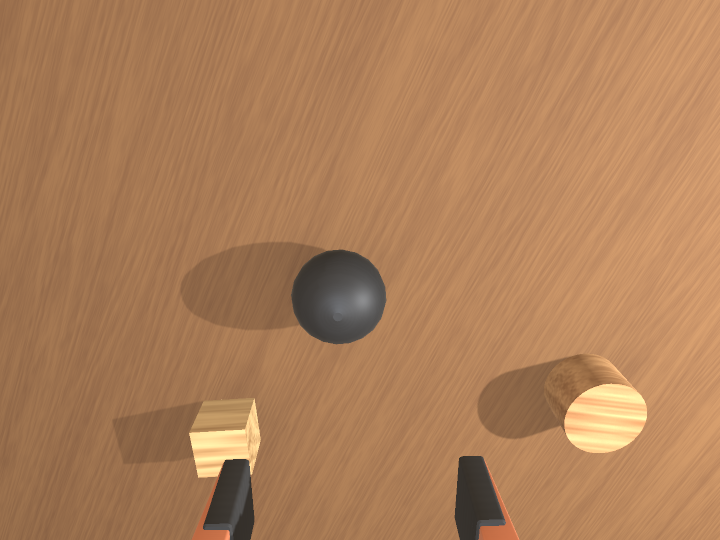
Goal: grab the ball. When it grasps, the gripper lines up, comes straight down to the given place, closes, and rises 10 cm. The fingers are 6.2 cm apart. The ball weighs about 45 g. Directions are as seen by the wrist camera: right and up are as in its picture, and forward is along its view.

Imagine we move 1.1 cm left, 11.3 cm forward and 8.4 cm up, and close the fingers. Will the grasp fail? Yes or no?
Yes

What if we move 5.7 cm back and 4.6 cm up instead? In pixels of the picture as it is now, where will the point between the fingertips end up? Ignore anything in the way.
(349, 373)

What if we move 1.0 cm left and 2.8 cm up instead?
(321, 395)

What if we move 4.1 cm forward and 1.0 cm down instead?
(355, 470)

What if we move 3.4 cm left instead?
(242, 489)
